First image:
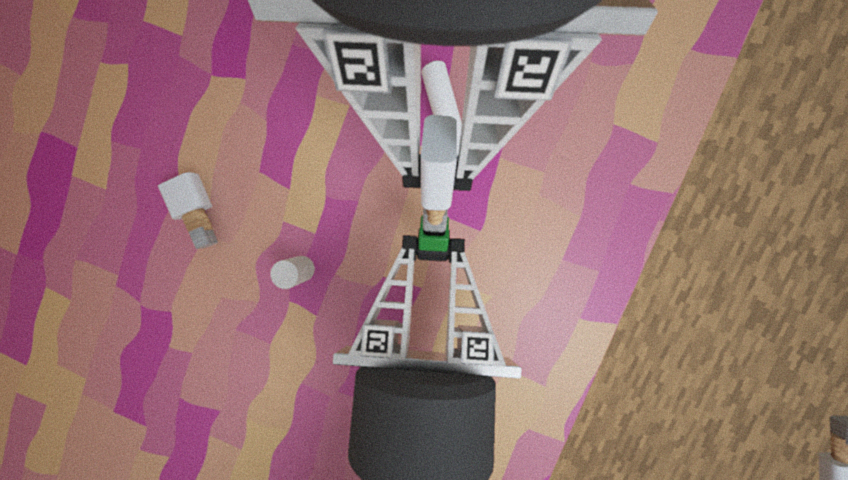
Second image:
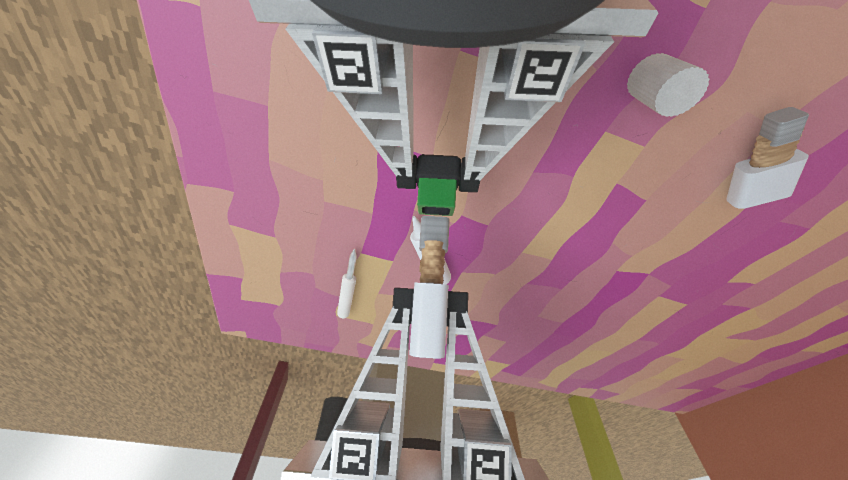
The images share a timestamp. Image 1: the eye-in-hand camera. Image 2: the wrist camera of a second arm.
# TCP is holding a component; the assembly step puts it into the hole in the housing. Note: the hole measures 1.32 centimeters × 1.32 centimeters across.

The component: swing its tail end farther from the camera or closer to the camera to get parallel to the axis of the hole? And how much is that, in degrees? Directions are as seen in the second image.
0 deg
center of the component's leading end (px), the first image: (434, 222)
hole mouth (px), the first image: (434, 226)
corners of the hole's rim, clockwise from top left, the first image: (424, 217), (446, 218), (445, 236), (422, 235)
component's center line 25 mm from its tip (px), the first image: (436, 193)
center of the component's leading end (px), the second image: (435, 219)
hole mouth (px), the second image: (435, 211)
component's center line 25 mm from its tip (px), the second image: (432, 272)
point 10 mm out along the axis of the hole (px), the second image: (434, 231)
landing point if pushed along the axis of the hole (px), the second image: (435, 211)
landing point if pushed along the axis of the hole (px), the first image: (434, 226)

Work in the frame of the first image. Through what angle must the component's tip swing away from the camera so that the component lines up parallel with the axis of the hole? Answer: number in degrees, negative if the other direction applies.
0

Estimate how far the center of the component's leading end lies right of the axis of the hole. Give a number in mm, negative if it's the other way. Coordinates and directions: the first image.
0
